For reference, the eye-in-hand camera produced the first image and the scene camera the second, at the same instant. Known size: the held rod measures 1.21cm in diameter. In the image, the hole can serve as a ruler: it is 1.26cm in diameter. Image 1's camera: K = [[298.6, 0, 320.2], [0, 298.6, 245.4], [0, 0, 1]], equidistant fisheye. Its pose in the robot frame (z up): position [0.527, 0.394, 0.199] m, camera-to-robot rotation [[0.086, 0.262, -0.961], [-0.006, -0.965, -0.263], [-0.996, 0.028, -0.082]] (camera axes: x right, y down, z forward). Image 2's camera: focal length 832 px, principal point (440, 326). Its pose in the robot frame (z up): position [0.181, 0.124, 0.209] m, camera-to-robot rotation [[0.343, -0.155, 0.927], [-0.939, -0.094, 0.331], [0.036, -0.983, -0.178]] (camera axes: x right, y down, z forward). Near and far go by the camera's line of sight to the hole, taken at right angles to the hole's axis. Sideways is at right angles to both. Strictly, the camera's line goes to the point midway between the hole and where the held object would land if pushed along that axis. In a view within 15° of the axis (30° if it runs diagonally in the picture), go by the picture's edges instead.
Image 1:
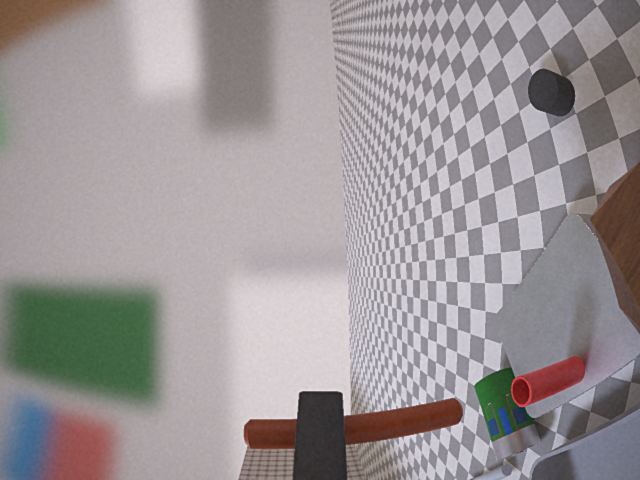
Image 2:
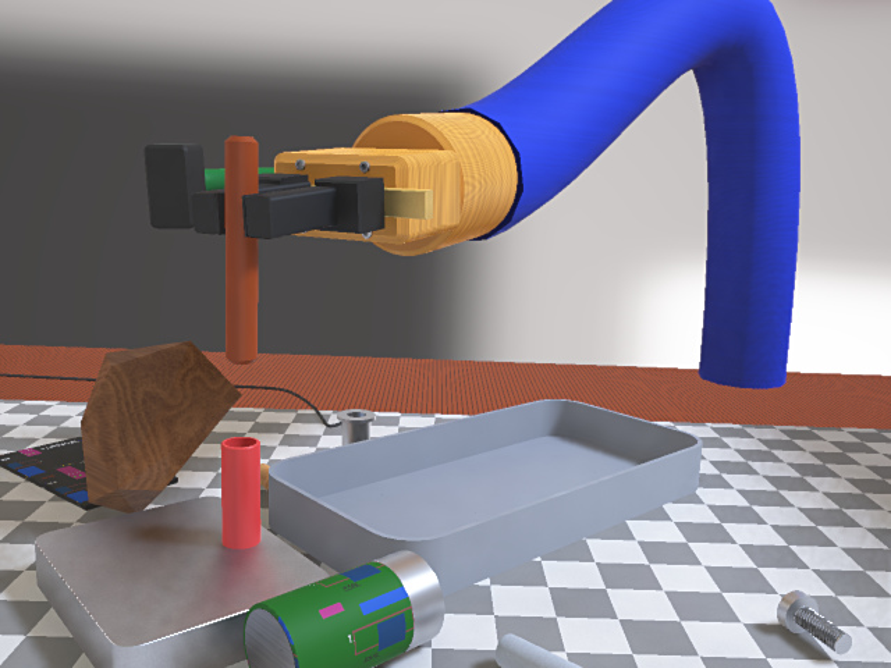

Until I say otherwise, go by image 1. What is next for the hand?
Shift the held rod 2.4 mm closer to the camera. Then slide it straight in.
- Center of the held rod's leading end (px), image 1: (458, 410)
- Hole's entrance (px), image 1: (520, 391)
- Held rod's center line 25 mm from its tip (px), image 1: (402, 422)
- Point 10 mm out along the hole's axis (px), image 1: (504, 397)
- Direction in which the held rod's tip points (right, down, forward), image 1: [1.00, -0.04, 0.08]
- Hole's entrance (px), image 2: (240, 442)
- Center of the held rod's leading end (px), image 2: (241, 362)
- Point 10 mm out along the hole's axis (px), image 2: (240, 418)
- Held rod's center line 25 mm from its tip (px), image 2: (241, 298)
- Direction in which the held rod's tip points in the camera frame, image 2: [-0.04, 0.98, 0.18]
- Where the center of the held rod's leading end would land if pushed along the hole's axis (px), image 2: (242, 444)
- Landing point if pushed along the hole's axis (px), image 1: (517, 392)
